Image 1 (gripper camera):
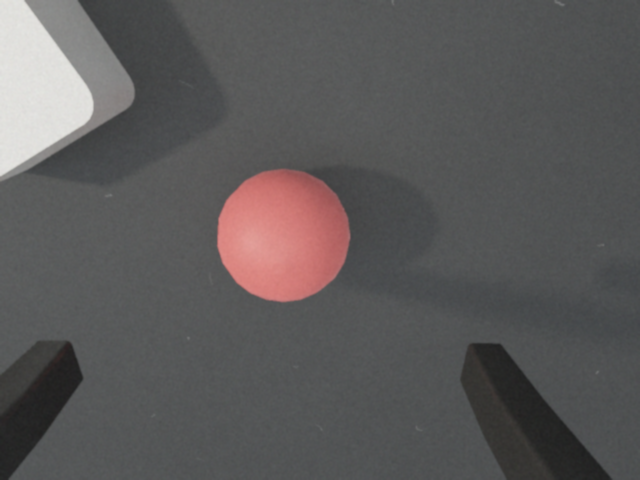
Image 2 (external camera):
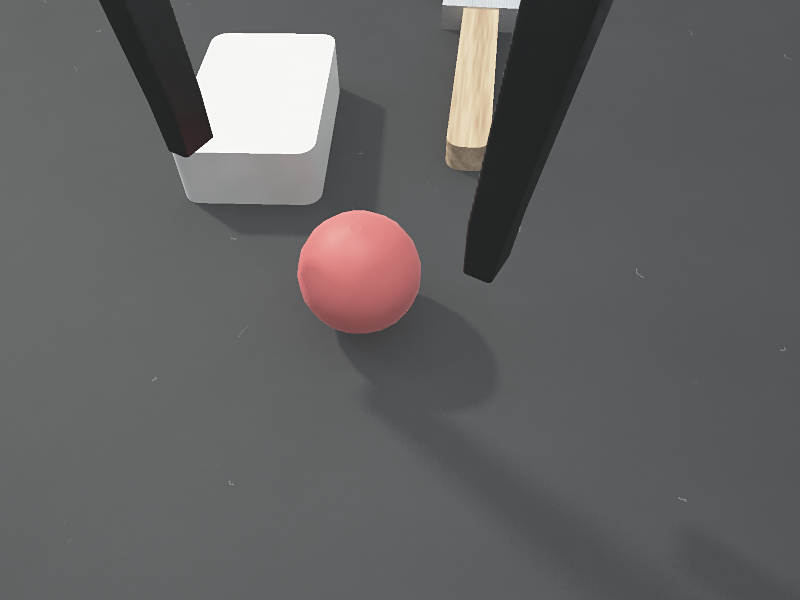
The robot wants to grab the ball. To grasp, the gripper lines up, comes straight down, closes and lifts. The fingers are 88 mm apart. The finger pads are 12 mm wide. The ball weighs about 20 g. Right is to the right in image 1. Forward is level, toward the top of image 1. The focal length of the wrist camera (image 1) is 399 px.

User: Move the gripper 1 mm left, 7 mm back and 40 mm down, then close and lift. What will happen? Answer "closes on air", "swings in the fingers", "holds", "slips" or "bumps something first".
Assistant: slips

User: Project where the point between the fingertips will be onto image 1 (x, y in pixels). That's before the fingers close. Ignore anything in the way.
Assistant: [282, 290]

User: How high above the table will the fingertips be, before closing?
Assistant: 21 mm

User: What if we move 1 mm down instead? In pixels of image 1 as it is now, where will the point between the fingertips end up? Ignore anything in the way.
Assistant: [272, 359]

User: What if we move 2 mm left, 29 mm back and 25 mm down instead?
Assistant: [277, 374]

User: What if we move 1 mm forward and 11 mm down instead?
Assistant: [275, 329]
